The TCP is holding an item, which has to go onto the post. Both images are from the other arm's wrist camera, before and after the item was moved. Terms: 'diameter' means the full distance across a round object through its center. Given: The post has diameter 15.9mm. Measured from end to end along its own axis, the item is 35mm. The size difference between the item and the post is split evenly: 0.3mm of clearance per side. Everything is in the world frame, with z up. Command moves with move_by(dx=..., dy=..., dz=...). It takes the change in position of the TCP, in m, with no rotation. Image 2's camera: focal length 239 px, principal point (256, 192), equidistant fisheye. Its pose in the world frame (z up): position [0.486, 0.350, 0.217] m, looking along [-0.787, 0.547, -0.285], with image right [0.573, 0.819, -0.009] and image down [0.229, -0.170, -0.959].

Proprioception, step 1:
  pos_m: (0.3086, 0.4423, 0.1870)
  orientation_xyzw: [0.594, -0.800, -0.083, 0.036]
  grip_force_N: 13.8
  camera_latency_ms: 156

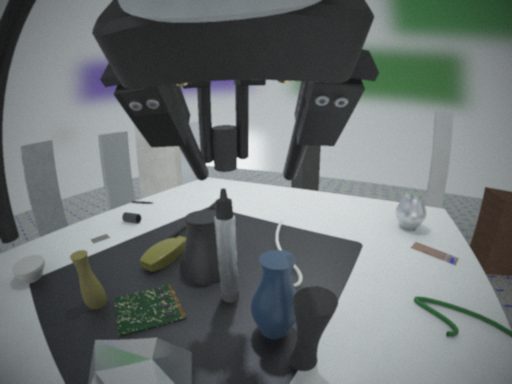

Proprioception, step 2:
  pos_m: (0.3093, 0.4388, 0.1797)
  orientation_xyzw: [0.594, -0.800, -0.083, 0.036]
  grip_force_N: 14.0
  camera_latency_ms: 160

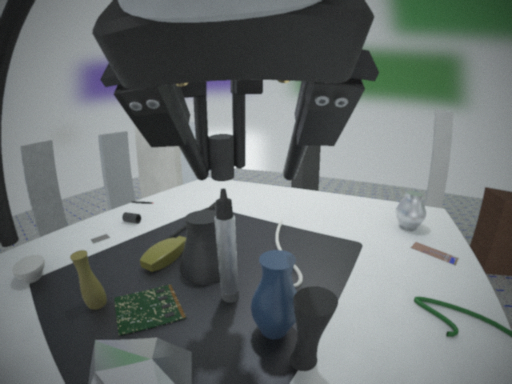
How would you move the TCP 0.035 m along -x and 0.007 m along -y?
move_by(dx=-0.0350, dy=-0.0070, dz=0.0000)
